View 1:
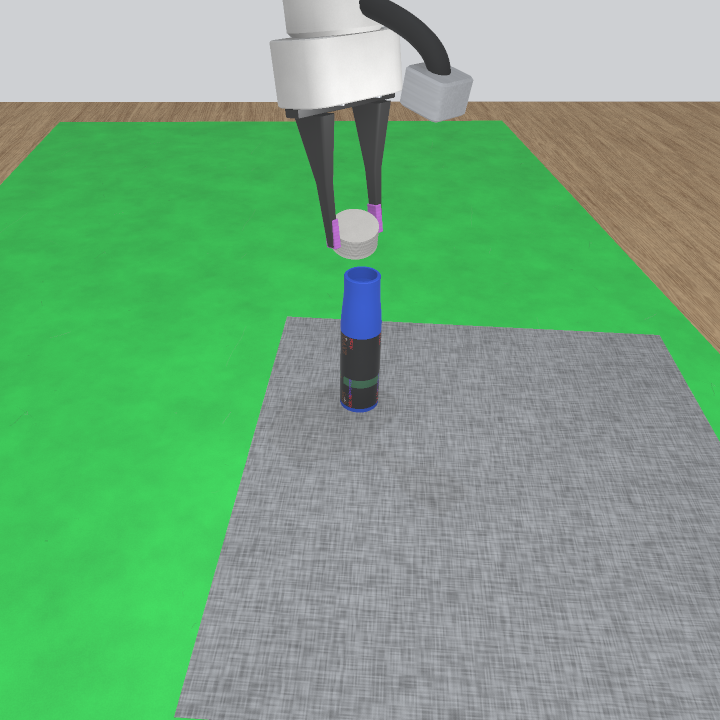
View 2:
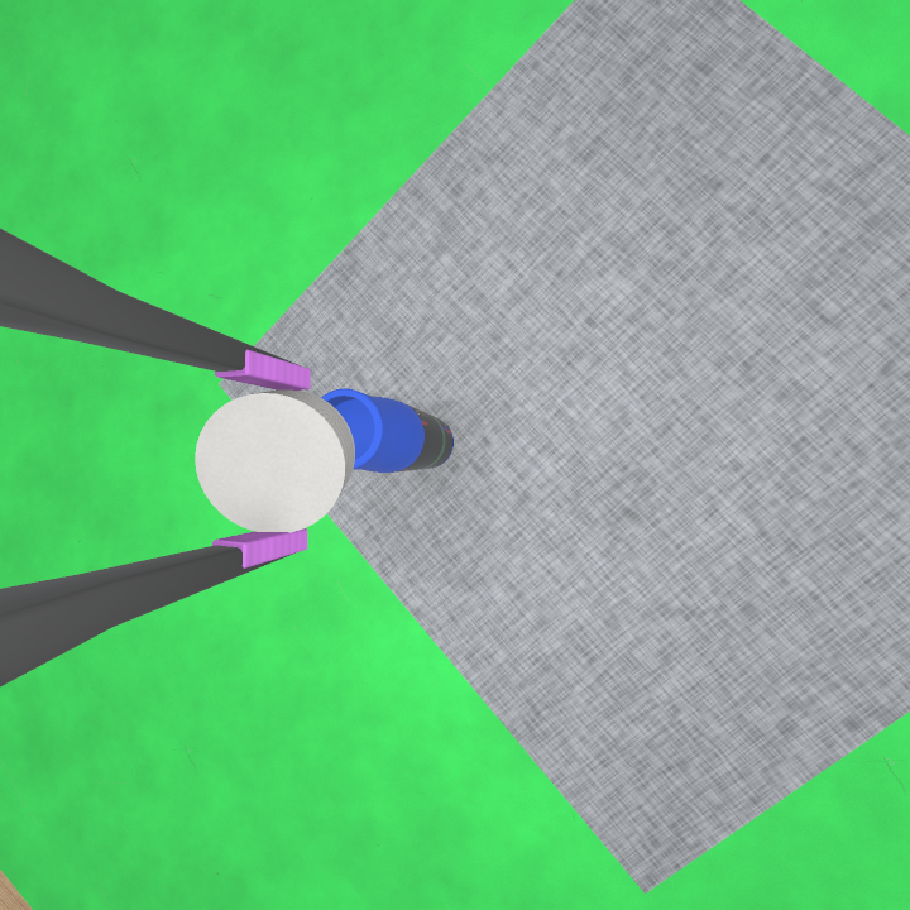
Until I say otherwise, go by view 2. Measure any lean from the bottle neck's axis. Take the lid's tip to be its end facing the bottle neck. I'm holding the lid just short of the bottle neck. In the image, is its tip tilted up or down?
Up

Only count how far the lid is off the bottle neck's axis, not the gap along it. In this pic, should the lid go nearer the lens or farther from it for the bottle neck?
Nearer

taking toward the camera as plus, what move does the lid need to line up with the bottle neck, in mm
+0.8 mm

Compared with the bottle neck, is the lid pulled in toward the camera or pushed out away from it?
Pushed out

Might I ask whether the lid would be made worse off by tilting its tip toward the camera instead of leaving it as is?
No

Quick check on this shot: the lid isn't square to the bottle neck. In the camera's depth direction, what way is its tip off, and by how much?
Away from the camera, 16°

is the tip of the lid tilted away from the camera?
yes

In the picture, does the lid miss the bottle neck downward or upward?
It misses downward in the picture.

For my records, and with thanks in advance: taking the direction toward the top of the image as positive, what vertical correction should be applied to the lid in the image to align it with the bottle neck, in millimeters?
+8.7 mm
